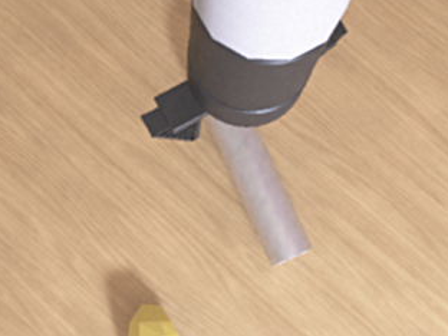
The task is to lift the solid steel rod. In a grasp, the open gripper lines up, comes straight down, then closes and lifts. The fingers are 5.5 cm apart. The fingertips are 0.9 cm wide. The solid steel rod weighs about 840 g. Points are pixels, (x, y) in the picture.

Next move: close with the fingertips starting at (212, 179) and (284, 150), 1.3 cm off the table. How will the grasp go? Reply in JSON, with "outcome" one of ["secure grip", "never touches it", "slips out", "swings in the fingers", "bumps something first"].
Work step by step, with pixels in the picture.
Way in: clear.
The fingers overlap it by 1.8 cm from their tips.
Width at the pads: 3.0 cm
Once gripped, the pads press on it head-on.
Weight: about 840 g
Center of mass: (249, 163), 0.1 cm horizontally from the middle of where it's gripped
The pads can hold that.
Answer: {"outcome": "secure grip"}
